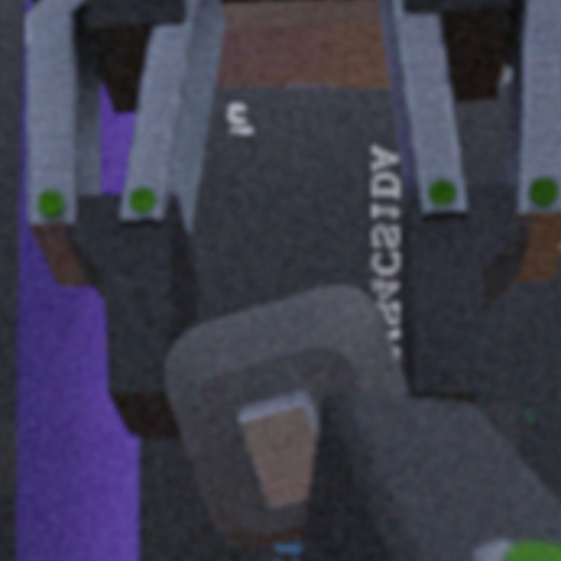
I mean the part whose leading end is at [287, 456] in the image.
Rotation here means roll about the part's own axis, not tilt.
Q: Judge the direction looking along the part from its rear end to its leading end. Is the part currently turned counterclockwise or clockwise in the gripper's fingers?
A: Clockwise
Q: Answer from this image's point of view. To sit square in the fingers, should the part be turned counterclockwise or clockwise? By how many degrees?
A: Clockwise, 17 degrees
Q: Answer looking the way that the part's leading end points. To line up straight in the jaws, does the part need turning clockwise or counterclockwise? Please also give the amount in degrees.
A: Counterclockwise, 17 degrees
